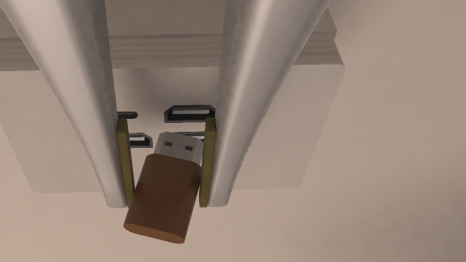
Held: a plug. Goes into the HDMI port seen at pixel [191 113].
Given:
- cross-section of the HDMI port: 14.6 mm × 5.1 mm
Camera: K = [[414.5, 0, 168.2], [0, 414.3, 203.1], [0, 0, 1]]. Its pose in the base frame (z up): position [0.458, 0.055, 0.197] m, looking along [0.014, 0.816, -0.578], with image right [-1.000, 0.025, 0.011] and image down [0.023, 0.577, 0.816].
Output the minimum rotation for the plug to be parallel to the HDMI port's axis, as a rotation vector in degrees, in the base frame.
[11, -16, 0]
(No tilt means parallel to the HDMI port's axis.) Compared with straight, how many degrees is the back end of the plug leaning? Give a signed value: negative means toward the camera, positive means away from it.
+10°
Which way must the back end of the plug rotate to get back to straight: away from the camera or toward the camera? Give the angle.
Toward the camera, 10°
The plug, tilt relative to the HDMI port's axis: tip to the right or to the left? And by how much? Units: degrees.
17° right
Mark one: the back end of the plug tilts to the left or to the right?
left
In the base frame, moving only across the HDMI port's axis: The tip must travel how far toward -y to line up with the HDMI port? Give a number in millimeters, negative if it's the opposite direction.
3.3
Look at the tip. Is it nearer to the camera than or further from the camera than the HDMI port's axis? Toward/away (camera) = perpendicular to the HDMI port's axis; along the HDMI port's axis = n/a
Further
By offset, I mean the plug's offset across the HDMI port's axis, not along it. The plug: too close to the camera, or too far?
Too far
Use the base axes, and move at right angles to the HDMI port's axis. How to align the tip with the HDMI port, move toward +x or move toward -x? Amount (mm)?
2.9 mm -x
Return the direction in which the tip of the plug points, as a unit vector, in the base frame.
[-0.28, -0.19, -0.94]
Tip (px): [182, 138]
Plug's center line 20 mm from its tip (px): [164, 196]
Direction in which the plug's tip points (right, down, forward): [0.26, -0.88, 0.39]
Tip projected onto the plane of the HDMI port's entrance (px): [181, 122]
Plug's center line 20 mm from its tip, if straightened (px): [184, 191]
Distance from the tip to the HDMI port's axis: 4.4 mm
